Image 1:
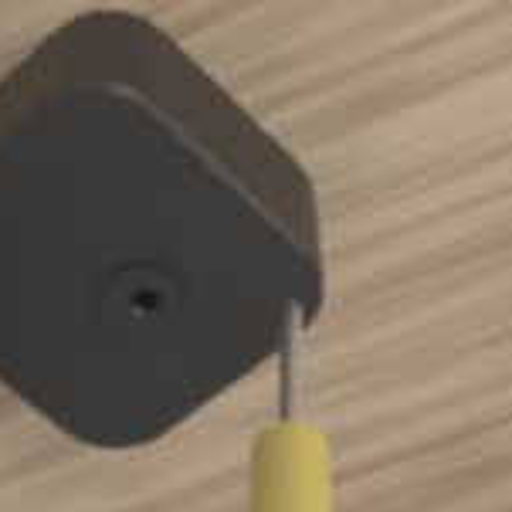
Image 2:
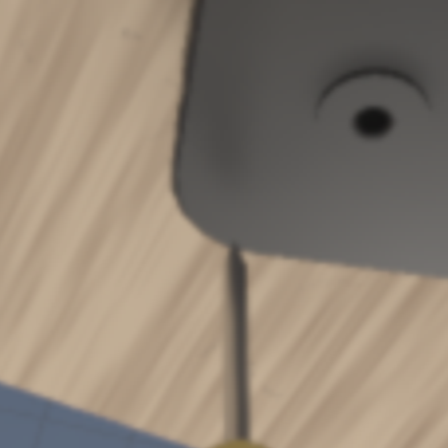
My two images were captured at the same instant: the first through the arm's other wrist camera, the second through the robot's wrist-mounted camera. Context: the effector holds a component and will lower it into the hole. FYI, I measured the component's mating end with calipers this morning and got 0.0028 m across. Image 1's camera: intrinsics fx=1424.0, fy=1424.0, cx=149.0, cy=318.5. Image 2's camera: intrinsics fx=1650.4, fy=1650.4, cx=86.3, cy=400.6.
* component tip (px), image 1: (291, 297)
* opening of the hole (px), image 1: (144, 302)
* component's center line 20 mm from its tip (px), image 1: (290, 383)
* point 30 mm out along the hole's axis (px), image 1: (132, 441)
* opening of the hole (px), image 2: (372, 122)
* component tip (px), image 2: (234, 242)
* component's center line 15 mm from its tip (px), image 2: (235, 337)
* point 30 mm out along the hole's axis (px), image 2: (378, 323)
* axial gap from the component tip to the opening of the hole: 2 mm
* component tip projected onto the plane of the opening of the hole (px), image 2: (234, 228)
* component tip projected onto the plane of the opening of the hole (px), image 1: (291, 287)
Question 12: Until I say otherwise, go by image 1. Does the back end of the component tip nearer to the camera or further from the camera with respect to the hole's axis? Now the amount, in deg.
2° nearer
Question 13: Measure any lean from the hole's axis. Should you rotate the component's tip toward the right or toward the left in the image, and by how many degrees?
Toward the left, 2°
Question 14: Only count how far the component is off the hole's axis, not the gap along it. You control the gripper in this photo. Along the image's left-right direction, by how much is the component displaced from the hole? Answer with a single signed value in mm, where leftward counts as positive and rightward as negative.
-20 mm
